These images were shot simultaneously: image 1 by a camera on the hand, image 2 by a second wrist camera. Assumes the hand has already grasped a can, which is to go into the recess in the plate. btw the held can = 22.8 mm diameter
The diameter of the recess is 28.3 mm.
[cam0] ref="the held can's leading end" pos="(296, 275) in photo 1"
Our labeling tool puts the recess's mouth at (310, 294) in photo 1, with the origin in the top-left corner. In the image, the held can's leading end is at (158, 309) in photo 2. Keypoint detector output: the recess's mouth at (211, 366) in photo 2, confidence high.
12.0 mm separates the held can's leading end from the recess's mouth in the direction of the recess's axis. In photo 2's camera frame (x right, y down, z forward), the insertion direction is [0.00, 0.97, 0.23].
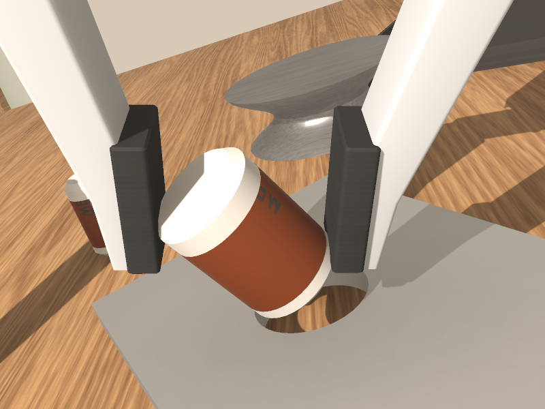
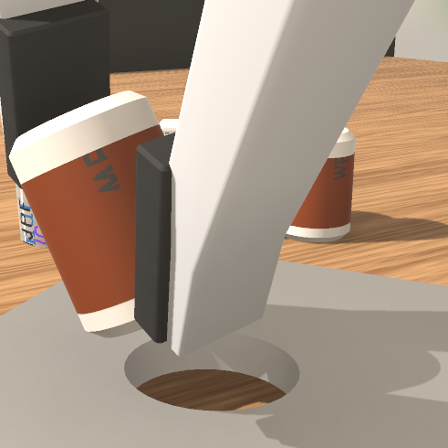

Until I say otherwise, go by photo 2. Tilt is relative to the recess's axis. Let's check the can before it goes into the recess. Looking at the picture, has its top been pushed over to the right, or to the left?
Left
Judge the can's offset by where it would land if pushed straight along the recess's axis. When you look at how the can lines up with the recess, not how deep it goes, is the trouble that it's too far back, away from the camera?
No
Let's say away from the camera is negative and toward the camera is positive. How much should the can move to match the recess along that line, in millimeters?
-5.7 mm
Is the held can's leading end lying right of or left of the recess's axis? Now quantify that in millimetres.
Left, 8.4 mm
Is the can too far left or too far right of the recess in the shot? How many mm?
Left, 8.4 mm
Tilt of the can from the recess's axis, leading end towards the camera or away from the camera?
Towards
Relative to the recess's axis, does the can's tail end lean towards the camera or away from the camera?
Away
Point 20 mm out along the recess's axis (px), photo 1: (285, 223)
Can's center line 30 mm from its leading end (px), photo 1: (200, 194)
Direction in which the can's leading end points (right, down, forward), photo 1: [0.63, 0.57, 0.52]
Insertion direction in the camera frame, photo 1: [0.31, 0.87, 0.39]
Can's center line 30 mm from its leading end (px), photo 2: (79, 128)
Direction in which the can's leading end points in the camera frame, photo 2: [0.40, 0.92, 0.03]
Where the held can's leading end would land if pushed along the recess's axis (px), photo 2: (158, 382)
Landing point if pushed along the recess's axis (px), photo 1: (311, 319)
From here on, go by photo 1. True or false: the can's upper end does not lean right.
true
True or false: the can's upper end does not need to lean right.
false
